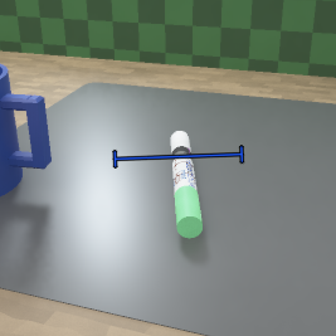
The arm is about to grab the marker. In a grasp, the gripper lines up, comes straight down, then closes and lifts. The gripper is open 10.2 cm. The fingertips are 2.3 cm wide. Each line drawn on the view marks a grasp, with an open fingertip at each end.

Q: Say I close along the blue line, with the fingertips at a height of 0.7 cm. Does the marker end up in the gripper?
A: Yes.
